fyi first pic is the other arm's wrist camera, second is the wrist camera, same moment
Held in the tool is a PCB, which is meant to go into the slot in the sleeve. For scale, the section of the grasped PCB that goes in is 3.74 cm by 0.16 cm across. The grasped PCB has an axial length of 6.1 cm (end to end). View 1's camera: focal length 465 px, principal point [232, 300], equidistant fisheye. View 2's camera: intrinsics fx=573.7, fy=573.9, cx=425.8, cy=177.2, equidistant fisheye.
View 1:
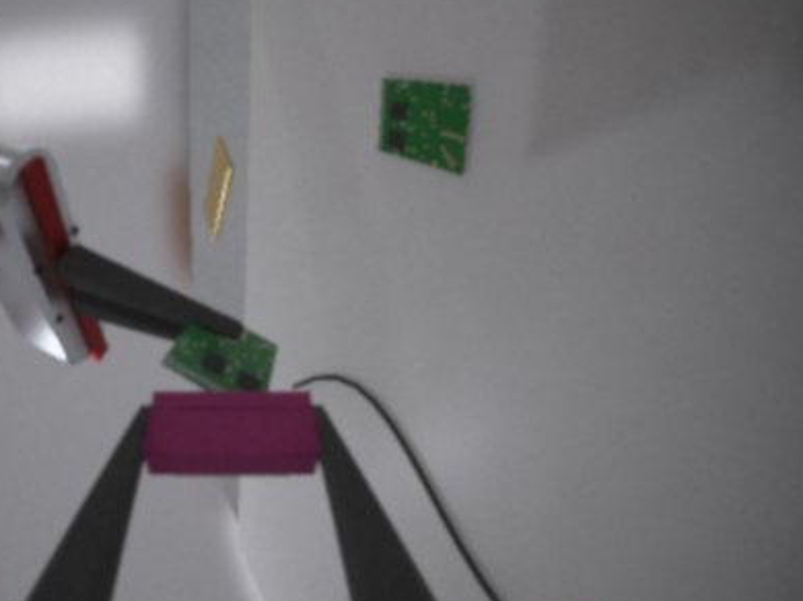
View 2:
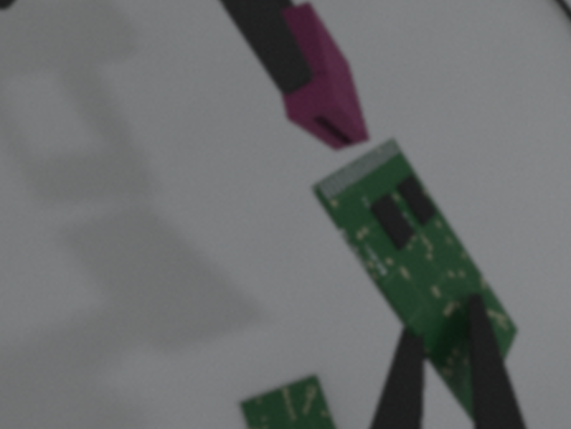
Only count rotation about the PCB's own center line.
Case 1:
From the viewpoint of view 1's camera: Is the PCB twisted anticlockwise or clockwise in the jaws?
Clockwise
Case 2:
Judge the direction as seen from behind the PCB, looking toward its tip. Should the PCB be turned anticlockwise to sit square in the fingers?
No
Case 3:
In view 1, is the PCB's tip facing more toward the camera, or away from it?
Toward
